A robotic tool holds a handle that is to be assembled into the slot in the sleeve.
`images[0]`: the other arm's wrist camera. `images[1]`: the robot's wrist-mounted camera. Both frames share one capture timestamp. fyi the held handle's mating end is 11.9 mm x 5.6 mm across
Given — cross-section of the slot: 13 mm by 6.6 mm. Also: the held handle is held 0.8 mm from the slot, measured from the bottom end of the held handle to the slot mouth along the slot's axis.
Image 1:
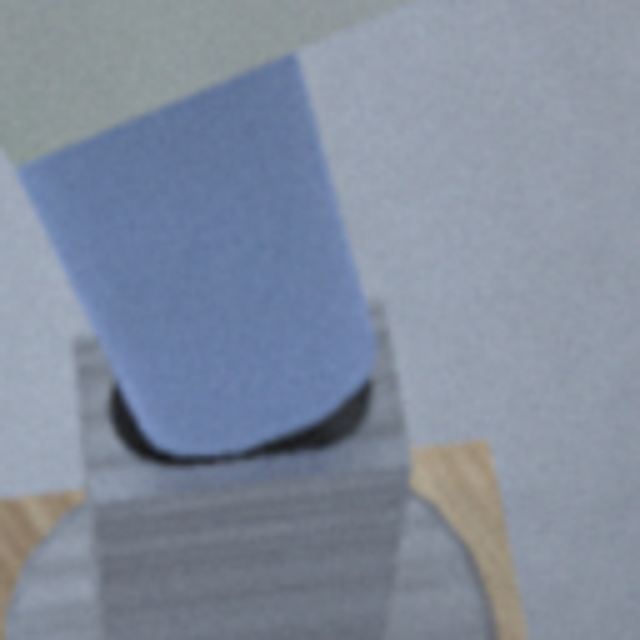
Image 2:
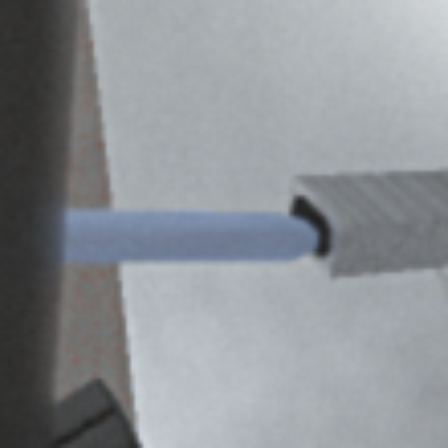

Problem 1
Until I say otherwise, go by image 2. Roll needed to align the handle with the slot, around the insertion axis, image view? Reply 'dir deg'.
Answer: cw 12
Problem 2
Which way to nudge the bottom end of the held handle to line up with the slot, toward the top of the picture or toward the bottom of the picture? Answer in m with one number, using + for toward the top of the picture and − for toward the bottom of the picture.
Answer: 0.001
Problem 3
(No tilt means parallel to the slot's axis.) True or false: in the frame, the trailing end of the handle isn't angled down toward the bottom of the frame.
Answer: True
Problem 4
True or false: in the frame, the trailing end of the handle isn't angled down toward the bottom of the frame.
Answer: True
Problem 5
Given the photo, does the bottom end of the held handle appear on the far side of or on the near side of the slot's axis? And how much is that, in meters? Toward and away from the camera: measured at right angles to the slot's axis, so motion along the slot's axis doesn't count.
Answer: 0.000 m
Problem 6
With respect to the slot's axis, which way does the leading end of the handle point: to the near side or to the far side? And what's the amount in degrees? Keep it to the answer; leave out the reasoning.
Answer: 9° to the near side
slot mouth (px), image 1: [240, 398]
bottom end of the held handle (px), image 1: [267, 406]
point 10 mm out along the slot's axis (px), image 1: [243, 303]
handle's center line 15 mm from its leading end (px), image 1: [218, 277]
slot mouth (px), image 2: [310, 226]
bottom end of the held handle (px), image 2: [308, 235]
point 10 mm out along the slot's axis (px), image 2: [254, 229]
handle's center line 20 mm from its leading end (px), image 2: [183, 236]
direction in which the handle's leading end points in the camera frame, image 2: [0.99, 0.01, 0.13]
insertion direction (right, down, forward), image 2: [0.96, -0.05, 0.29]
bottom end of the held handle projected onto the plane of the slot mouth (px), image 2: [313, 235]
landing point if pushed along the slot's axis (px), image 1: [267, 413]
